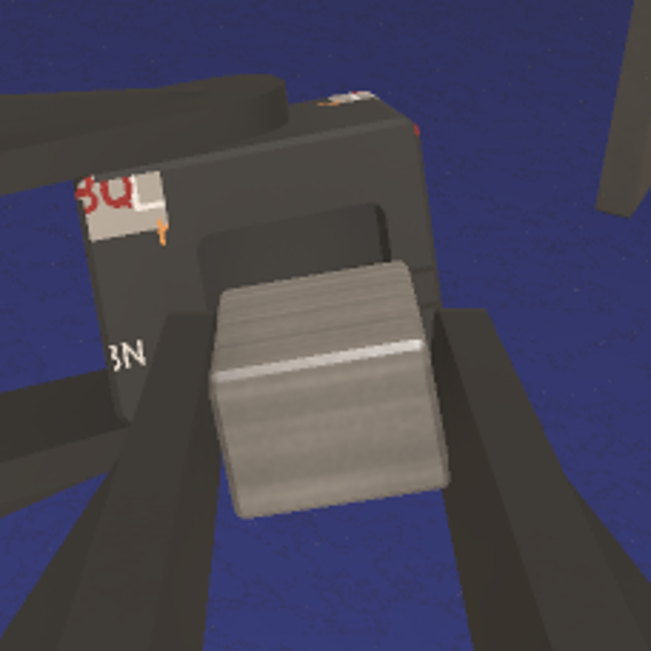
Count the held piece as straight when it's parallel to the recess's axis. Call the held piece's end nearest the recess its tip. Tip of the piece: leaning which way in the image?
Right

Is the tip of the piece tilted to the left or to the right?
The tip is tilted to the right.

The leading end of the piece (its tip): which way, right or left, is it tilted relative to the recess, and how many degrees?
Right, 11°

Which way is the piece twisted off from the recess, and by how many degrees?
Counterclockwise, 2°

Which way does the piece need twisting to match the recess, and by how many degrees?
Clockwise, 2°

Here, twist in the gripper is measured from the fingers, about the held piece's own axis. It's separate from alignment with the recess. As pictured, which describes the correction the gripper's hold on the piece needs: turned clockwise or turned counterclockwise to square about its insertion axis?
It needs to be turned clockwise.

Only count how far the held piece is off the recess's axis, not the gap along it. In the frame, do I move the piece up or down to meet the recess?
up
